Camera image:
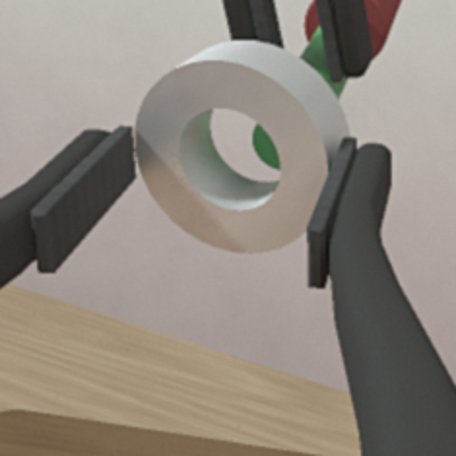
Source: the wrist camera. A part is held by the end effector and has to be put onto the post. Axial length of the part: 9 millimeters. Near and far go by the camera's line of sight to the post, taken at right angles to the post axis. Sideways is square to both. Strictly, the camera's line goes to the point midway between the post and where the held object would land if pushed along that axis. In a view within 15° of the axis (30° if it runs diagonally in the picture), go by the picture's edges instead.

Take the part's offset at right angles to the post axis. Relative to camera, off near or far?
Near
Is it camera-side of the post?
Yes.
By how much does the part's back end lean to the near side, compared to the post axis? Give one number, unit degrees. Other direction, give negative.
-7
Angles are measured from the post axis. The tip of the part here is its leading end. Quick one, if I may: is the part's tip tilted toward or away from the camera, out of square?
Toward
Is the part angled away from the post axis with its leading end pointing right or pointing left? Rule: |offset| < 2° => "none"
right
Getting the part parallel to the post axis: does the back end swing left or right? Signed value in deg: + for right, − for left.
+9
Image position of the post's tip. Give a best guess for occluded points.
(284, 141)
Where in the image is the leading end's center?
(258, 134)
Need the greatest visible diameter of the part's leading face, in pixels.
198 px
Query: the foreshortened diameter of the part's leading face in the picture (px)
165 px
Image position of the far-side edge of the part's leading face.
(219, 205)
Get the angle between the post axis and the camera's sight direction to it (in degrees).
25°
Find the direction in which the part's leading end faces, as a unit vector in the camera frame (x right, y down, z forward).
[0.24, -0.34, 0.91]
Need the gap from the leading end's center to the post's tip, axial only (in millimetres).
5.1 mm
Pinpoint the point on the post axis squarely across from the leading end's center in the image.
(276, 155)
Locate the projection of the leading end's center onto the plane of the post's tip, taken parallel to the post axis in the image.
(266, 121)
